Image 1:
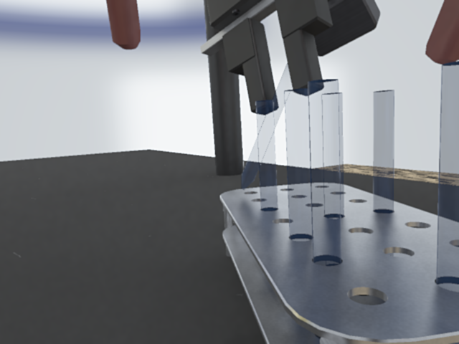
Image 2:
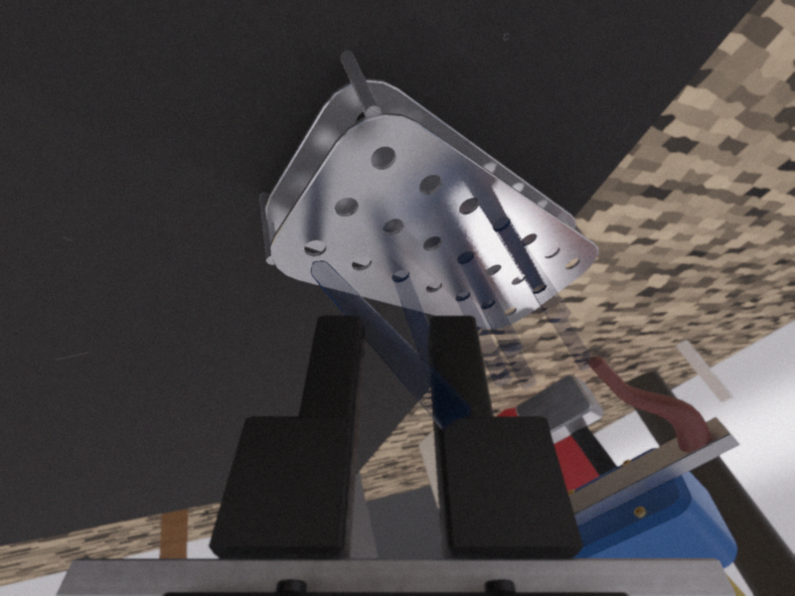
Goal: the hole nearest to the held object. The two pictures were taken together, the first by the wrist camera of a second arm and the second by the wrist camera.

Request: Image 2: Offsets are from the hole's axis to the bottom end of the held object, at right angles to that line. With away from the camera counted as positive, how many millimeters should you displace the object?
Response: -5.1 mm

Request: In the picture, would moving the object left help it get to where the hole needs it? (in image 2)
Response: No

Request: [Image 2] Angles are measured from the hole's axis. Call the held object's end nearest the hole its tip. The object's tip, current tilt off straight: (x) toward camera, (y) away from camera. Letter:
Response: y

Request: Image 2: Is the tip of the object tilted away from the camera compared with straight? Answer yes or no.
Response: yes

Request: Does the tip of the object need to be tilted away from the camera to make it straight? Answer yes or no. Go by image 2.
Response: no

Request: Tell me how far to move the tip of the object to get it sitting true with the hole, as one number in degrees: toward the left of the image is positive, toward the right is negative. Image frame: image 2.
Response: -15°

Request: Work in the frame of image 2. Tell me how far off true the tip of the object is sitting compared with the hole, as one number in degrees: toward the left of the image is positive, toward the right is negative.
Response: 15°
